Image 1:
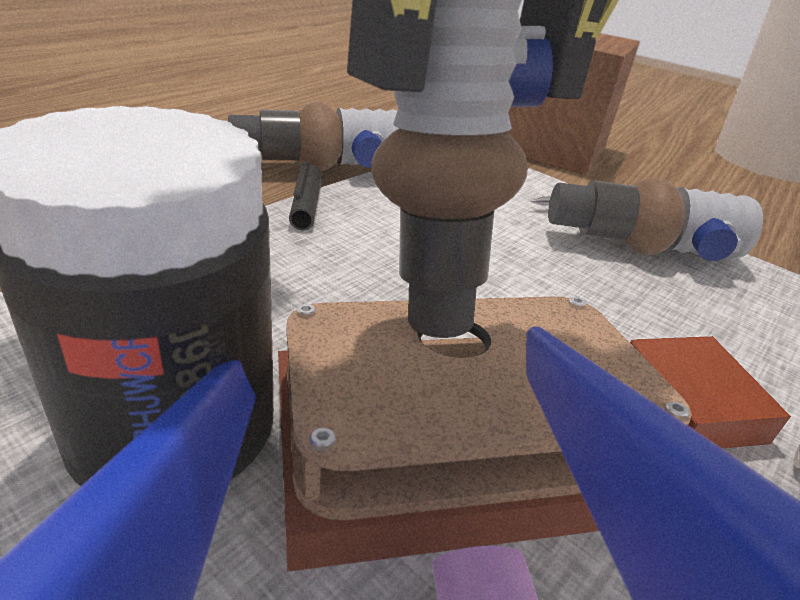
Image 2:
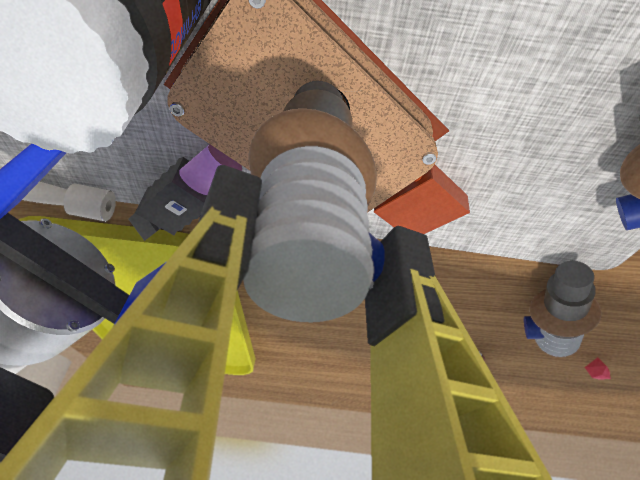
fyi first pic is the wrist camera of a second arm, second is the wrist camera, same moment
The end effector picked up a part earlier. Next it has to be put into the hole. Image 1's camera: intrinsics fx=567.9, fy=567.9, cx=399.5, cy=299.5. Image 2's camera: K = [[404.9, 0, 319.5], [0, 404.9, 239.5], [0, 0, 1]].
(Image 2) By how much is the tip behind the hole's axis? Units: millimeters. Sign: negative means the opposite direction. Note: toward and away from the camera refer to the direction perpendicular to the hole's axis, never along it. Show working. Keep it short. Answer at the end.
Image 2: tip at (318, 105), hole at (322, 110)
Image 1: tip at (440, 322), hole at (454, 335)
Let g be the gap along the axis, d the offset away from image 2's camera, and s the offset to the right in image 2
s ≈ -1.6 mm
In image 2 it looks -1.8 mm out along the axis: 0.52 g + 0.85 d + 0.01 s = -1.8
In image 1 it looks 2.9 mm out along the axis: 0.84 g - 0.27 d + 0.46 s = 2.9
Solving: g = 3.1 mm, d = -4.0 mm
Answer: -4.0

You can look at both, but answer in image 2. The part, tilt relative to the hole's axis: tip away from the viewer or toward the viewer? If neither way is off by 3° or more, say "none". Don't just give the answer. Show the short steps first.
If it were straight, the part would be seen about 31° from end-on
It's seen about 25° from end-on
Its rear end leans 31 - 25 = 6° toward the viewer, so its tip points away from the viewer
Answer: away

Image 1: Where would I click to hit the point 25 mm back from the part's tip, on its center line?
(445, 234)

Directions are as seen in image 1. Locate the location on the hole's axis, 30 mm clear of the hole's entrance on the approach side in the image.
(471, 233)

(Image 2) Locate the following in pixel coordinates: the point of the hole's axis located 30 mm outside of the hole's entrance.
(317, 163)

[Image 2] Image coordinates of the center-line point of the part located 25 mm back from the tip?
(315, 141)

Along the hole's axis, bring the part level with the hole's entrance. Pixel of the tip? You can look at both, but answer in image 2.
(318, 100)

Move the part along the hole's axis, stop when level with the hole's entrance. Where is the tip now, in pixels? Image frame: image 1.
(439, 332)

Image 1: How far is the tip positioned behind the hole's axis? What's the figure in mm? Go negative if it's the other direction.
0.7
